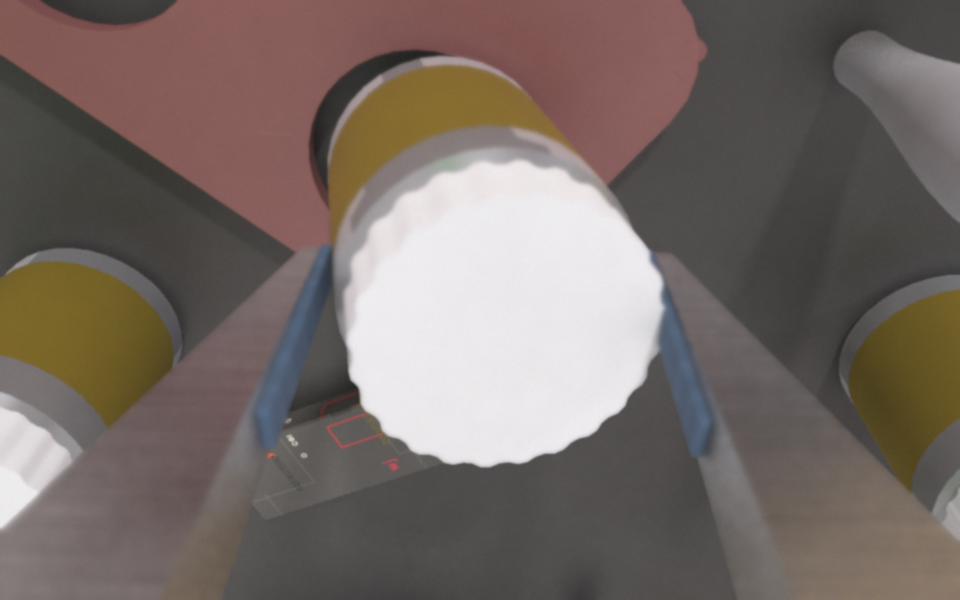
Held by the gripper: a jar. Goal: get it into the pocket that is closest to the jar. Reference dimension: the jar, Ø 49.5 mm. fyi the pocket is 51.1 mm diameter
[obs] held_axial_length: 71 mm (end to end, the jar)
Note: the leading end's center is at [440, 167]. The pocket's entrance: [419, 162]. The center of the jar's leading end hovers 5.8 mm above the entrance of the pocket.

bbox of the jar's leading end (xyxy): [337, 64, 538, 258]
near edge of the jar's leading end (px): [458, 65]
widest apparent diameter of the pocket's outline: 223 px
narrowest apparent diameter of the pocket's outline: 206 px
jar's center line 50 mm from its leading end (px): [483, 275]
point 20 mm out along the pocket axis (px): [412, 199]
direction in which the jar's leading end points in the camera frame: [-0.19, -0.51, 0.84]
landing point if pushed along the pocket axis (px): [442, 157]
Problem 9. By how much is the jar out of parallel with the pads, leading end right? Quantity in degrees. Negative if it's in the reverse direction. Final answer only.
-12
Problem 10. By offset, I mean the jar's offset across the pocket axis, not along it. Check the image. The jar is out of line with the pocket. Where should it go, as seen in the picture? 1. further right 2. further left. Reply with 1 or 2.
2
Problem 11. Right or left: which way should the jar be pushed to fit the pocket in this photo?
It should be pushed to the left.
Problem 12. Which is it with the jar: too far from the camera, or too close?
Too close to the camera, 2.2 mm.
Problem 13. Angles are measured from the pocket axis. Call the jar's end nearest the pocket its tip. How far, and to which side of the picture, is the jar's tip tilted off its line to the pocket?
11° to the left
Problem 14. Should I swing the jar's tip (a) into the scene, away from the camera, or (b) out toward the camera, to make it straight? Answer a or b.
b
